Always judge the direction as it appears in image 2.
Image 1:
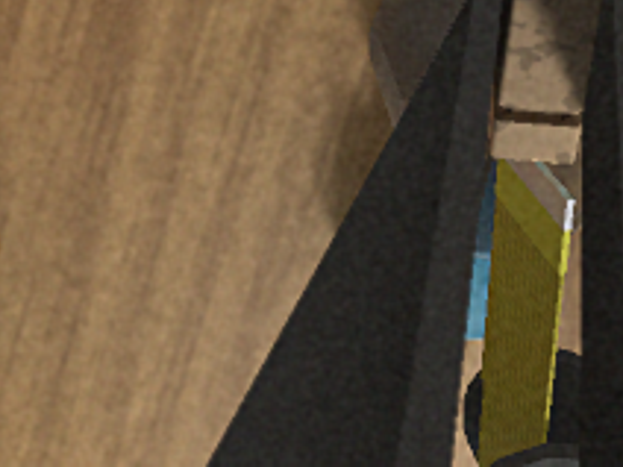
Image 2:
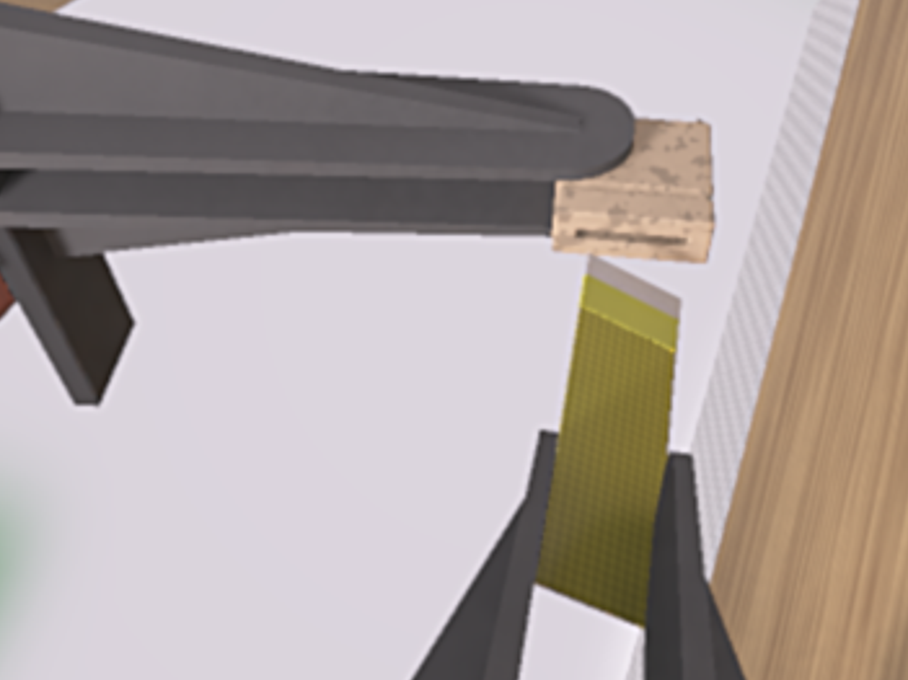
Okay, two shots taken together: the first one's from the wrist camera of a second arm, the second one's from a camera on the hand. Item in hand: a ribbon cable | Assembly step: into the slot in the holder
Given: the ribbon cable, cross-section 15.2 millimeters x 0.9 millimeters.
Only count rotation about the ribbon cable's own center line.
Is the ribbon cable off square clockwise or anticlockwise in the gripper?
clockwise
